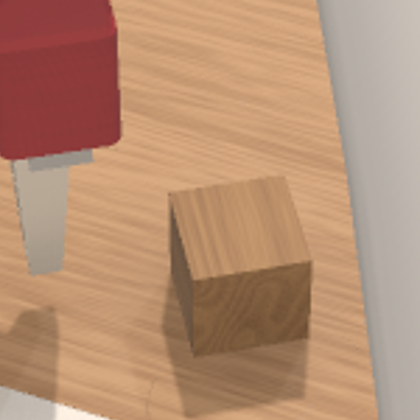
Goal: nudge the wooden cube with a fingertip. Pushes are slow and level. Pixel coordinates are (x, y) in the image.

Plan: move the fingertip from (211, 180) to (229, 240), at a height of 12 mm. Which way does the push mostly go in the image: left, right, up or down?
down

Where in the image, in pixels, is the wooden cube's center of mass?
(239, 265)

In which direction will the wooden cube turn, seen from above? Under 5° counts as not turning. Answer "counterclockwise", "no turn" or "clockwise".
no turn
